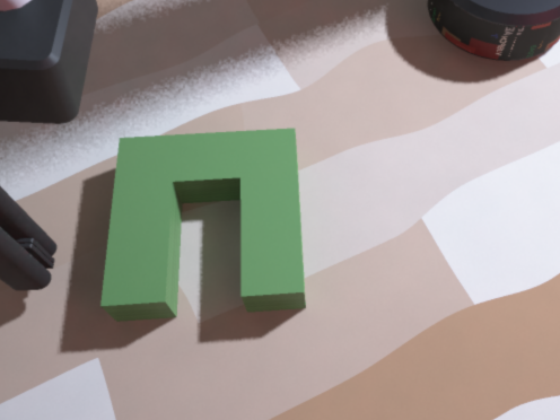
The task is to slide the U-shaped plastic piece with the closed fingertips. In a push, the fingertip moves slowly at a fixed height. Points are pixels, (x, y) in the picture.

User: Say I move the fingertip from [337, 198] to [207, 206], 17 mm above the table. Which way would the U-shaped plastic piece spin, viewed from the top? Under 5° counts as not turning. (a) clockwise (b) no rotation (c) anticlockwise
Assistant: b
